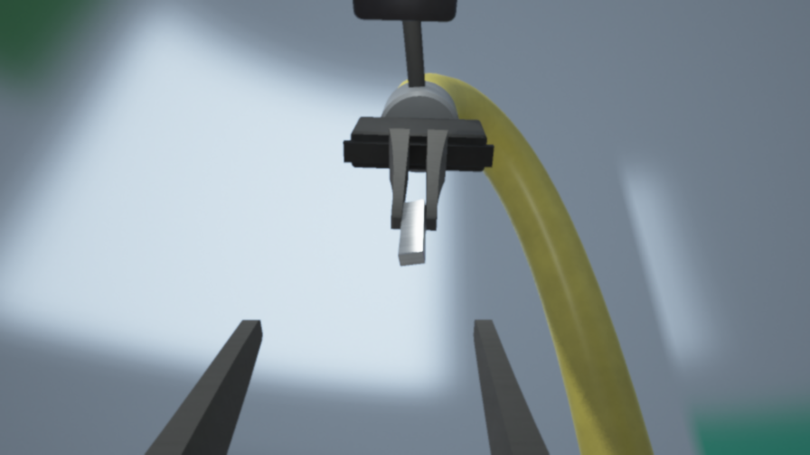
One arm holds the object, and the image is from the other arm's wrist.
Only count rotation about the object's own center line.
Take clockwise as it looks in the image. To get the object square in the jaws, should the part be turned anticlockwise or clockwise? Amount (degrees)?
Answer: 11° clockwise
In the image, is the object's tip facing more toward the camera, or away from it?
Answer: Toward
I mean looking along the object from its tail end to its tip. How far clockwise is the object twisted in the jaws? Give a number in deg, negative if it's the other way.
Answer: 11
